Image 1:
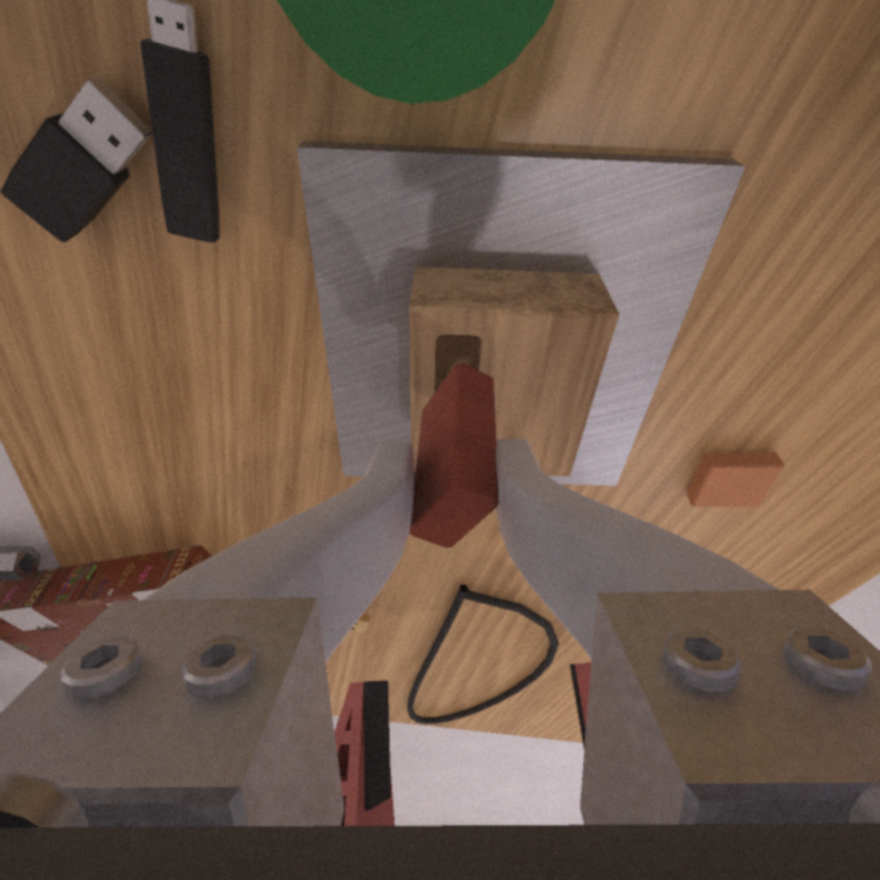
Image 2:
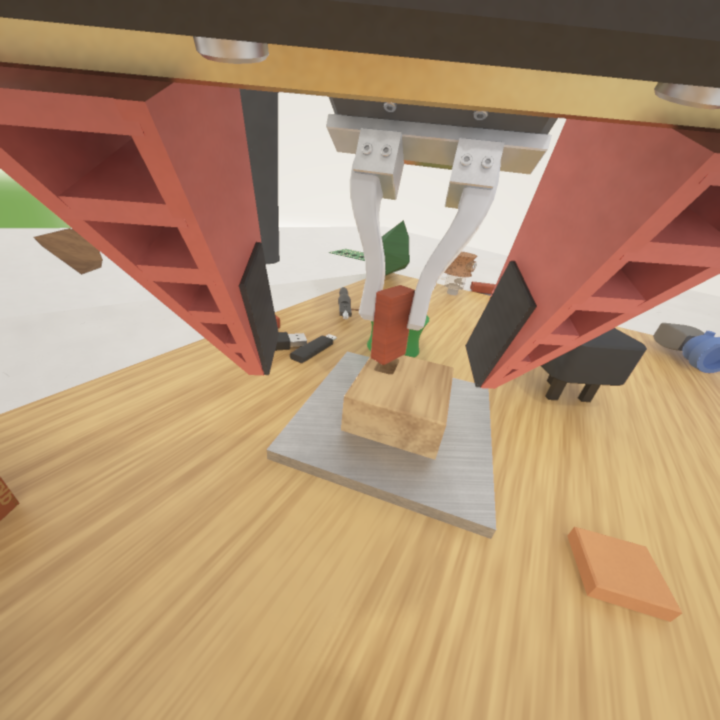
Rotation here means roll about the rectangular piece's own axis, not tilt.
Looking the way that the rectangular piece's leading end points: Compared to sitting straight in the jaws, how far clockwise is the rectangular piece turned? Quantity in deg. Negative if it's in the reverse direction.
31.6
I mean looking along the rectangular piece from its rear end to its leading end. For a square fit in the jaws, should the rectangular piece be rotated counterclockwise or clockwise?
counterclockwise
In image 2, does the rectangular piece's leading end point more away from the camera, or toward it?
away
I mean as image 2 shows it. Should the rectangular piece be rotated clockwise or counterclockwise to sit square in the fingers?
counterclockwise
